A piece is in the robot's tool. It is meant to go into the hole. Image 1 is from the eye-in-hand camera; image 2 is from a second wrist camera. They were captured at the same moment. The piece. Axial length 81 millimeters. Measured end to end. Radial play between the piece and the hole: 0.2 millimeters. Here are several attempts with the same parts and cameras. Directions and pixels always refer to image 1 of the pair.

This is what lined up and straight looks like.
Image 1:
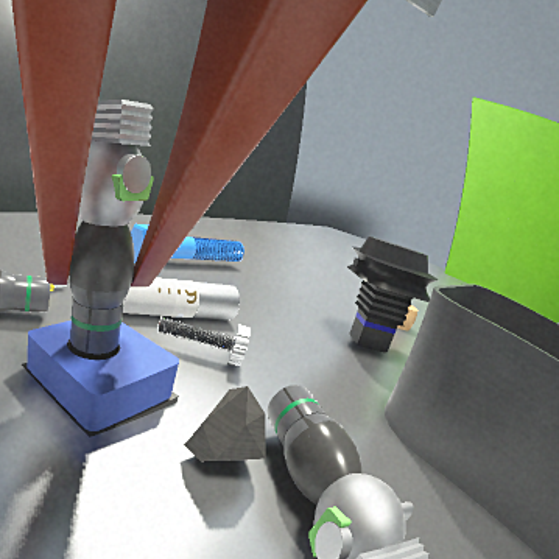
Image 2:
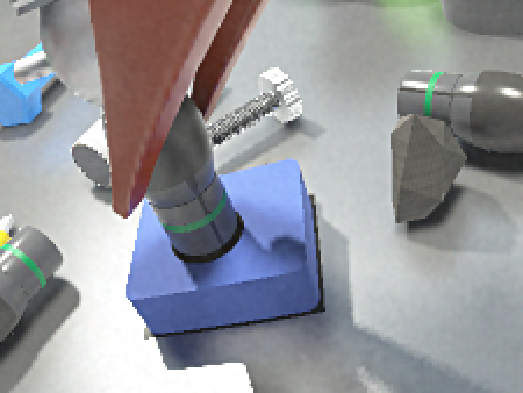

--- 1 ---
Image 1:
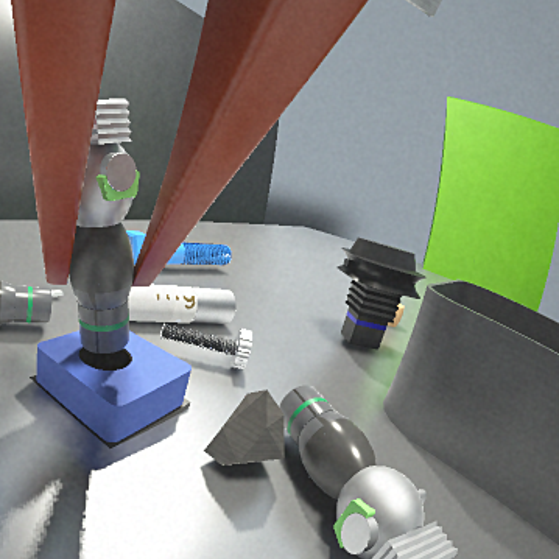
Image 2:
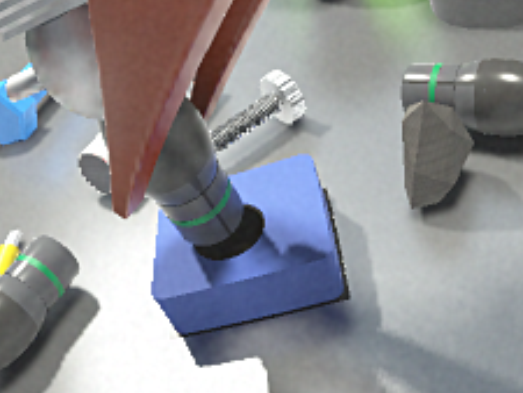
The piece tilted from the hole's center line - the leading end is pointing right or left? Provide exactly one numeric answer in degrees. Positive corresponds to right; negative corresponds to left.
8

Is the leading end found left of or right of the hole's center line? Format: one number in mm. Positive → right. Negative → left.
-0.9

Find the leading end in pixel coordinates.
x=104, y=340

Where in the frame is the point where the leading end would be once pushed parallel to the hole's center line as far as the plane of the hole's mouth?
x=103, y=351

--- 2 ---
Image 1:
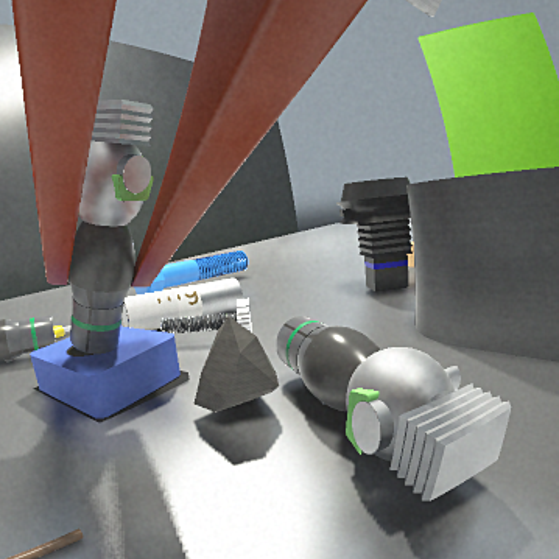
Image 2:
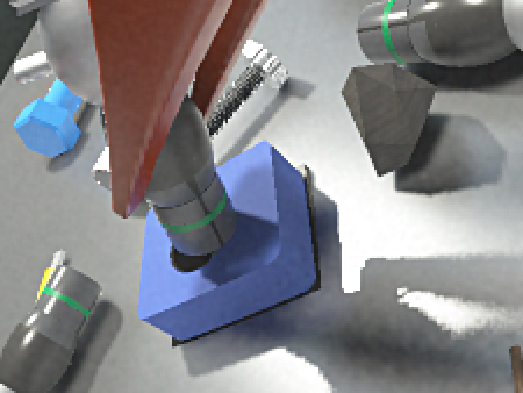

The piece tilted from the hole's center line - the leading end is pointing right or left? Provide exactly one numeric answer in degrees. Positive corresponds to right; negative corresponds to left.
-16

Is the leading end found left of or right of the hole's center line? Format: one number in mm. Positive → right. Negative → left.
1.5

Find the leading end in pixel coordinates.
x=94, y=341

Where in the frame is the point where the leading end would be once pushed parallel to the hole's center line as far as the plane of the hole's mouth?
x=95, y=349

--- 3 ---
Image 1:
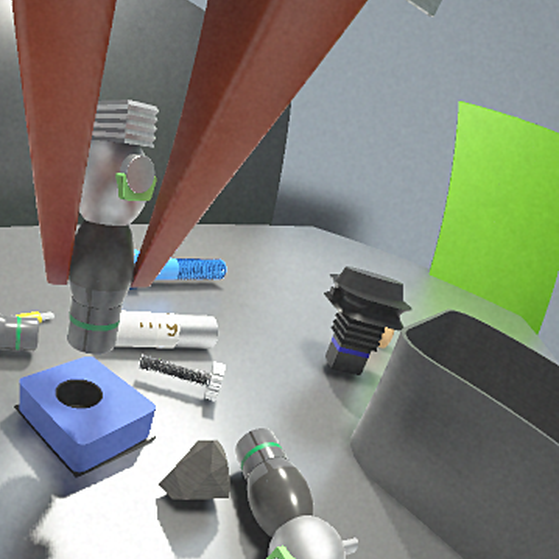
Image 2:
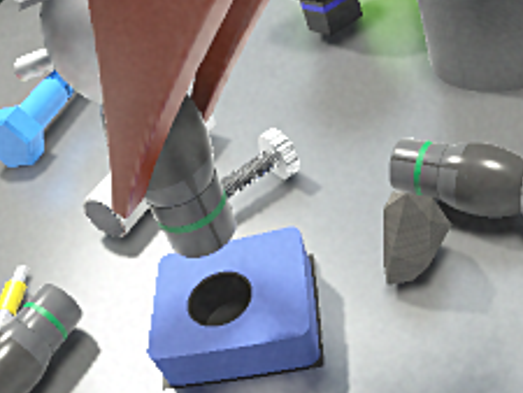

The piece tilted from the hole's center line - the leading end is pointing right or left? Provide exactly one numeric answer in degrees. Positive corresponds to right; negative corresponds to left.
-2

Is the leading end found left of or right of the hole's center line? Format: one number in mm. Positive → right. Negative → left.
2.7

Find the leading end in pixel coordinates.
x=91, y=342

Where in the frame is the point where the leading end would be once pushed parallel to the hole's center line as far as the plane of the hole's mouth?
x=85, y=399
